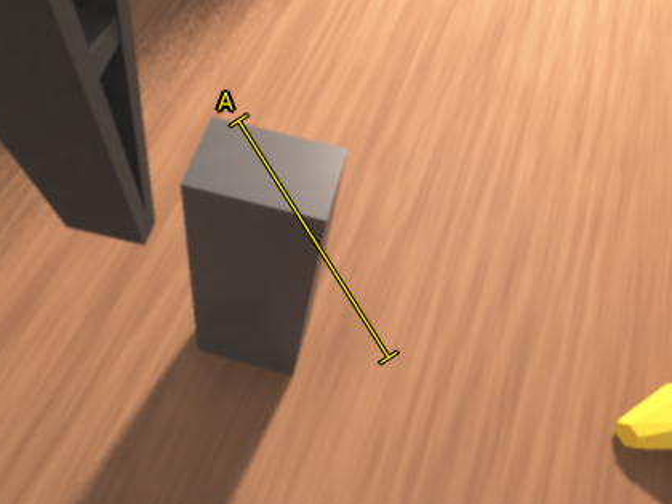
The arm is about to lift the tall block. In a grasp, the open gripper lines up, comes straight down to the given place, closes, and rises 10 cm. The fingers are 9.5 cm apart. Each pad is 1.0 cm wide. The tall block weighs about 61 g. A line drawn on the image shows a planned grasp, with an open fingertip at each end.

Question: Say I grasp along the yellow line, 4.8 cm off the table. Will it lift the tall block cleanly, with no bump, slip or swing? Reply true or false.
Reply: false
